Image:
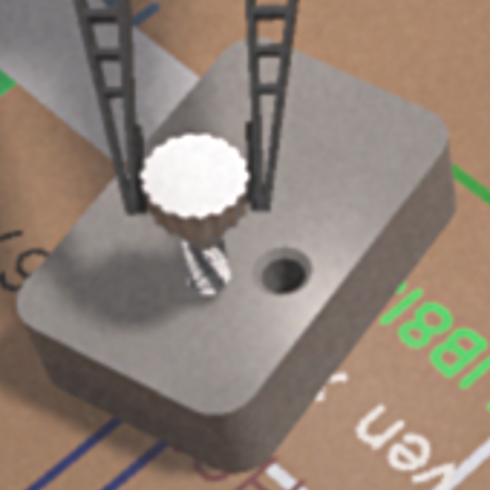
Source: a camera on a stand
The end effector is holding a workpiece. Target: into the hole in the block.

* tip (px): x=209, y=279
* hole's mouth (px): x=282, y=271
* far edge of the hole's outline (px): x=277, y=254
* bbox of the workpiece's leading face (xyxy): [189, 263, 228, 295]
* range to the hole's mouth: 53.4 cm
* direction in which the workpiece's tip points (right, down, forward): [-0.09, 0.47, 0.88]
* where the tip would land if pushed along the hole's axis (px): x=213, y=292
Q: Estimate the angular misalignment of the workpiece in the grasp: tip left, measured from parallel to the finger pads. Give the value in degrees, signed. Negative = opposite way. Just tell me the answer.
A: +3
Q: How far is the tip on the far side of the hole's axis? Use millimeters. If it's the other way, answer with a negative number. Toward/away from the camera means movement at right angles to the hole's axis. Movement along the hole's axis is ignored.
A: -1
